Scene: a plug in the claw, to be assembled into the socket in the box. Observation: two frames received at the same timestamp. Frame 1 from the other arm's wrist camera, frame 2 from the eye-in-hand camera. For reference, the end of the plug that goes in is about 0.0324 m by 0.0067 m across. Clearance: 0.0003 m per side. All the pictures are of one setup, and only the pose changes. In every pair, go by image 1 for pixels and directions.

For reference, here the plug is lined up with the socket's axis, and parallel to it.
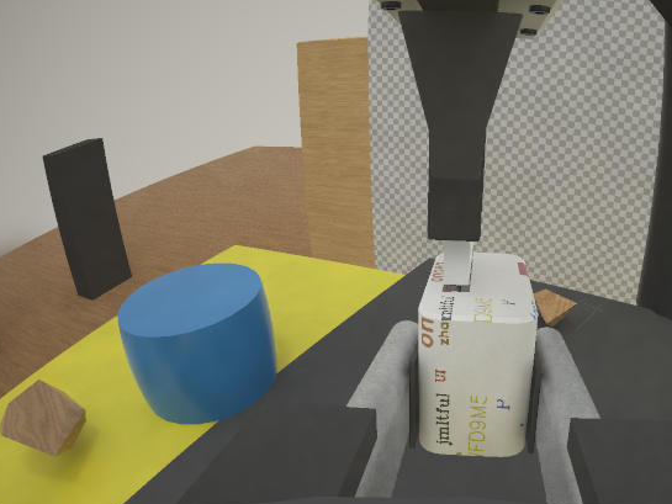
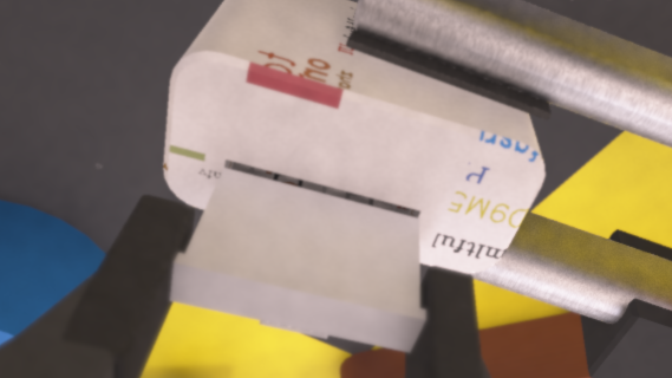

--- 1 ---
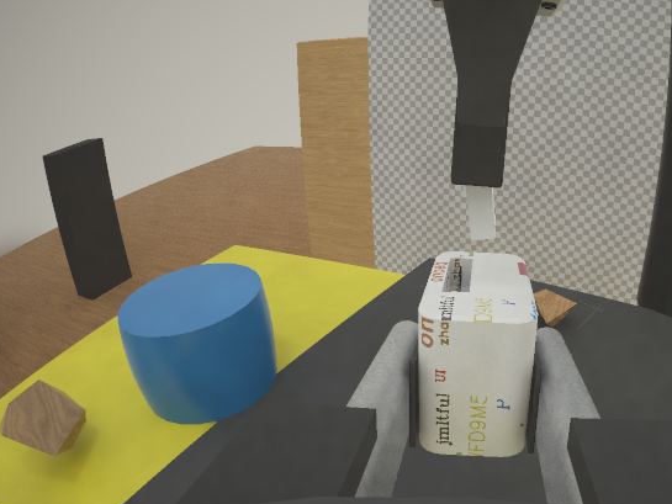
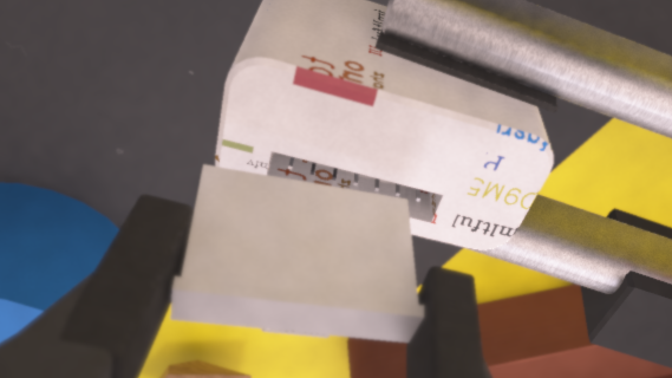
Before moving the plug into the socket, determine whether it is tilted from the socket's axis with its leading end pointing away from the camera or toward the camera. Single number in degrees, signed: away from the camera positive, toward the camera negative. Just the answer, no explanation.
6
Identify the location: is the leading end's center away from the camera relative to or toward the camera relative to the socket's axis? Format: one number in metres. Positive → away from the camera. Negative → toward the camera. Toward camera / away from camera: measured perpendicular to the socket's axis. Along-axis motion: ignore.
0.0088
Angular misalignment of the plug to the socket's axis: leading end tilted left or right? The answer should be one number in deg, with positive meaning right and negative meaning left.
8
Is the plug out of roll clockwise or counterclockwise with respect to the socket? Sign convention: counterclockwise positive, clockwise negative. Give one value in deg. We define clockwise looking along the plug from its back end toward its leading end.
0
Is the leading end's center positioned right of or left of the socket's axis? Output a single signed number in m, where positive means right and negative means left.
0.0066
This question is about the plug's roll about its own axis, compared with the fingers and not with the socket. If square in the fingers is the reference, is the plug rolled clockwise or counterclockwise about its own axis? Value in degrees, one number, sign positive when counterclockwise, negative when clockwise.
-1

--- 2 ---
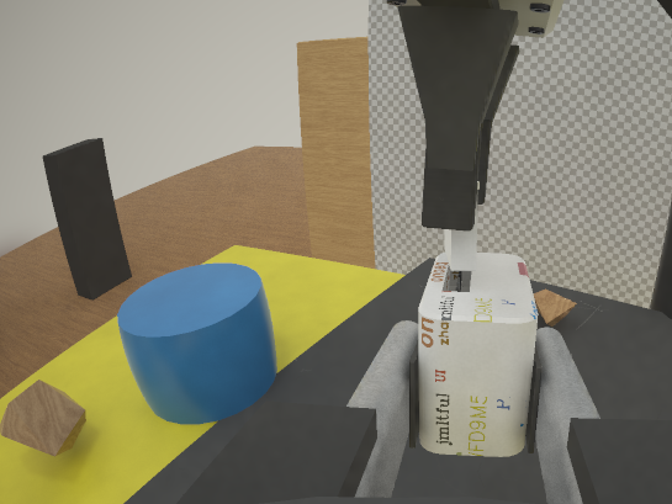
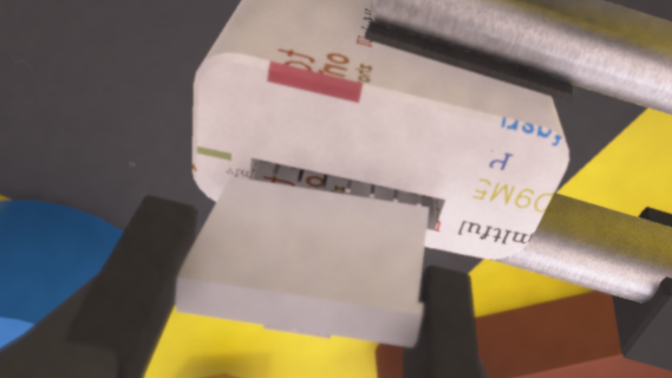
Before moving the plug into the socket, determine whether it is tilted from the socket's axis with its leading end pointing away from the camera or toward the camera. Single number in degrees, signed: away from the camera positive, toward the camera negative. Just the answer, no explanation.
-4
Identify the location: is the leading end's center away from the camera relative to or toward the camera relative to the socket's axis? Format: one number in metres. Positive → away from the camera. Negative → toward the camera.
0.0025
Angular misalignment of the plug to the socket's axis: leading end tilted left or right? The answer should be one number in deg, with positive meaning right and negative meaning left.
1
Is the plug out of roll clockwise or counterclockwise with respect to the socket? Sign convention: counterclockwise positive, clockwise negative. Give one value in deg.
7
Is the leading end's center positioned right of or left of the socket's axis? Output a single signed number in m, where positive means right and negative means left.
-0.0002
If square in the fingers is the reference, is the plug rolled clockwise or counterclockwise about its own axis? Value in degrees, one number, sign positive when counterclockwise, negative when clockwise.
11

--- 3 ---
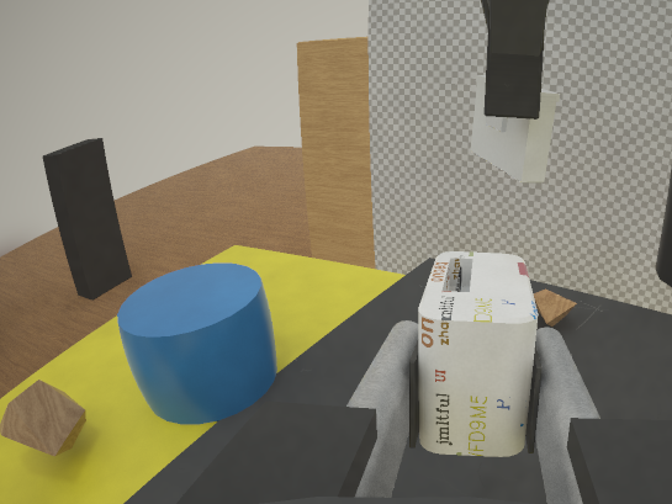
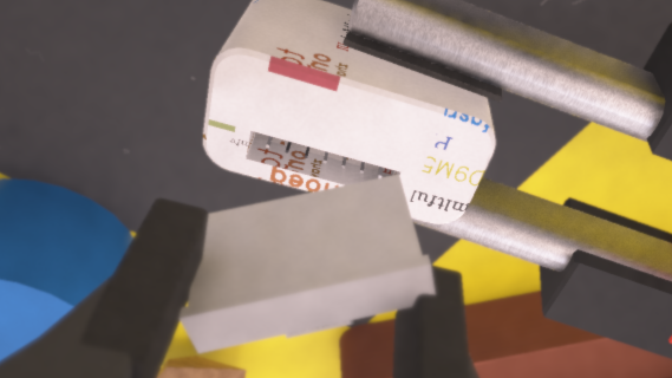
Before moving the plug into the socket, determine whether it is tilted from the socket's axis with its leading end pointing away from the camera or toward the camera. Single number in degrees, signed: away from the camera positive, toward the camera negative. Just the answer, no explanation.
9
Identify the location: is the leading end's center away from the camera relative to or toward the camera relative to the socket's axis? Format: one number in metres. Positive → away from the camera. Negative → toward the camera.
0.0017
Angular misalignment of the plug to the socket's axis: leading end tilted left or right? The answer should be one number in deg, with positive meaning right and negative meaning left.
-3
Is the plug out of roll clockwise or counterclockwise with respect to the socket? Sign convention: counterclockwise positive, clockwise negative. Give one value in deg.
26
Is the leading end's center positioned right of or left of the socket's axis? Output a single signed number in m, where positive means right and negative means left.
0.0113
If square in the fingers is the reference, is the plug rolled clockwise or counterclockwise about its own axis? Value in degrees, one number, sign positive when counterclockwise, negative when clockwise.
26

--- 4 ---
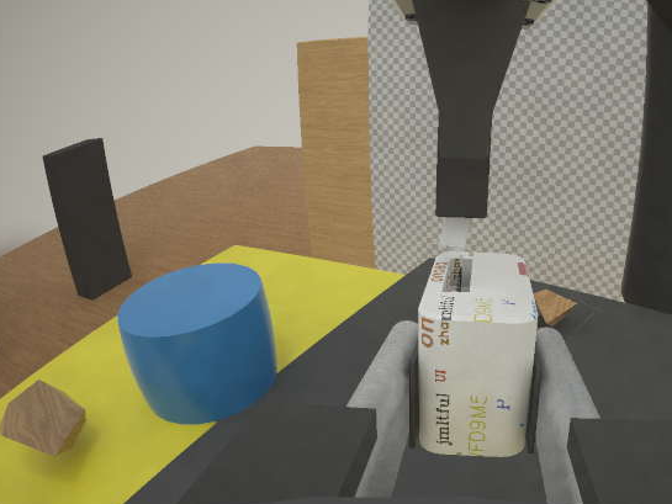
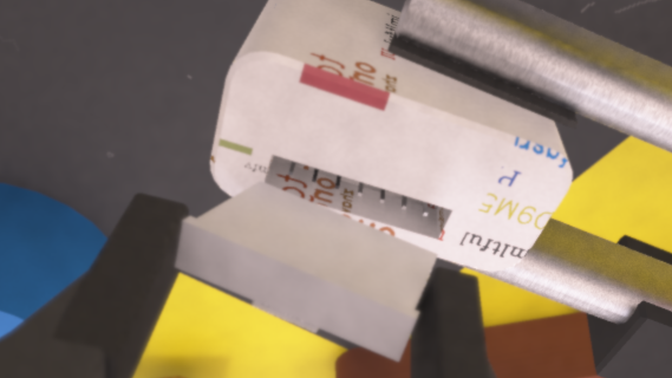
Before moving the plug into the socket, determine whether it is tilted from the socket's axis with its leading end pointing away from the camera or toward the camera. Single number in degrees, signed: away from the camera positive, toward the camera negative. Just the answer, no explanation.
-17
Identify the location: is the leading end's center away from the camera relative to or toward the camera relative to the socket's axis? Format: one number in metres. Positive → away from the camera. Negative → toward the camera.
0.0016
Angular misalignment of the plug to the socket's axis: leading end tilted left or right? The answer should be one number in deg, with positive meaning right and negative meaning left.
-14
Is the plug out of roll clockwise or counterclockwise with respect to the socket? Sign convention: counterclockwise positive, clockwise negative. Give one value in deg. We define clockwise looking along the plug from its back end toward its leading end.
3
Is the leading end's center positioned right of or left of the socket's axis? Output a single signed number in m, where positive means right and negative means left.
-0.0028
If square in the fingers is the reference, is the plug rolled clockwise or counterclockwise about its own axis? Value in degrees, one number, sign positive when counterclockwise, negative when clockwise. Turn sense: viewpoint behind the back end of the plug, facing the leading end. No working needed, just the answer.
-2
